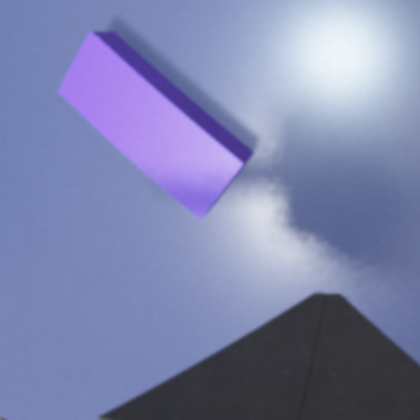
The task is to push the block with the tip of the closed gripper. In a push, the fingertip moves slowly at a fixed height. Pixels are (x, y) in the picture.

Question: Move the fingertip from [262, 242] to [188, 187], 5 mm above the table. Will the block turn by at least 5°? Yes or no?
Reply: Yes
